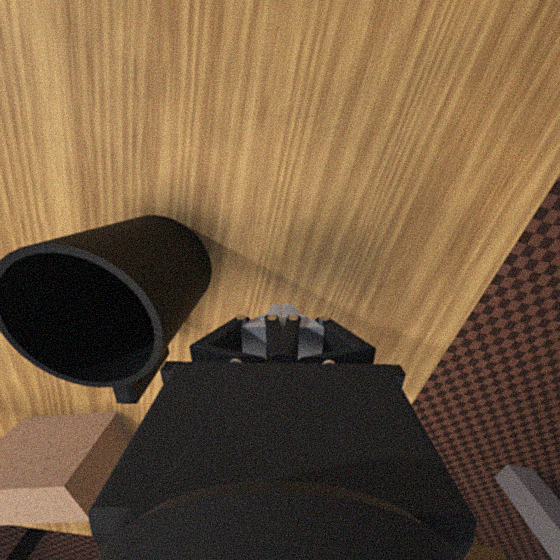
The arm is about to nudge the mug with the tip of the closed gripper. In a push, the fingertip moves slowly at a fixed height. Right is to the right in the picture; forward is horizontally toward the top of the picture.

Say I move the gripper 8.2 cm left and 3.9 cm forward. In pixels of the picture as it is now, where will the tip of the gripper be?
(126, 254)

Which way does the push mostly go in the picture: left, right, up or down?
left

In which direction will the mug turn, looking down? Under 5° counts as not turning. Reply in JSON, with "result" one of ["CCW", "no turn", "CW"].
{"result": "CCW"}

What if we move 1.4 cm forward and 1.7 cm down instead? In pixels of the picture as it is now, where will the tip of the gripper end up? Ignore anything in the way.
(282, 285)

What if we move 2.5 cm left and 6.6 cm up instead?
(203, 427)
